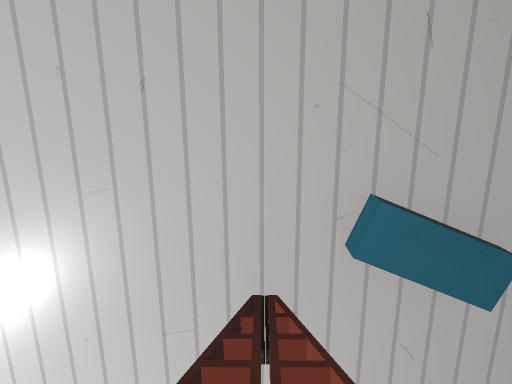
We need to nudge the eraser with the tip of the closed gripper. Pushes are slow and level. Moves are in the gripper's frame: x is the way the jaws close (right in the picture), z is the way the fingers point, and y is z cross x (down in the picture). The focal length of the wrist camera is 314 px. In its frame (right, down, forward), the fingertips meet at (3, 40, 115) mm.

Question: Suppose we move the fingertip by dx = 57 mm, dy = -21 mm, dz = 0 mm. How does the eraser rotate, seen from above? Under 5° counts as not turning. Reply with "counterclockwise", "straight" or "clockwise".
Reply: clockwise

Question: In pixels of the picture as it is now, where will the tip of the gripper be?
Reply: (429, 245)
